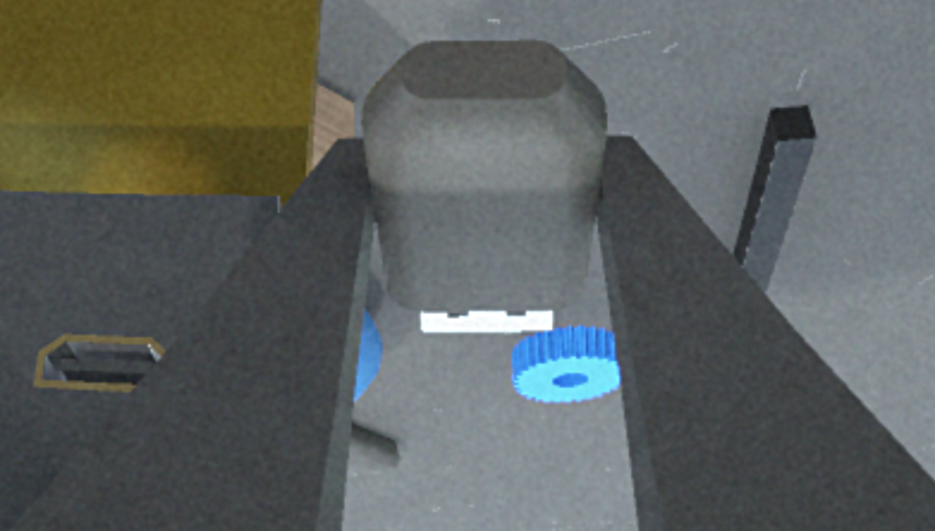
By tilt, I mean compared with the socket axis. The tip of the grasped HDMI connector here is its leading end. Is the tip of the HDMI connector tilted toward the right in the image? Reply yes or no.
yes
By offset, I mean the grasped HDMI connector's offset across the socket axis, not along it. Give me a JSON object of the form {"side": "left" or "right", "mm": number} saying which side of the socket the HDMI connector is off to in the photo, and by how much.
{"side": "right", "mm": 43.5}
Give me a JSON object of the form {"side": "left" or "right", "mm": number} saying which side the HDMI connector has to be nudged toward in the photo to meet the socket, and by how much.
{"side": "left", "mm": 43.5}
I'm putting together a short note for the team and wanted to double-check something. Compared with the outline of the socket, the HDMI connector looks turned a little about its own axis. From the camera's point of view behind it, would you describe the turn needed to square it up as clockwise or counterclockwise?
Counterclockwise
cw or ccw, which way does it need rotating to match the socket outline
ccw
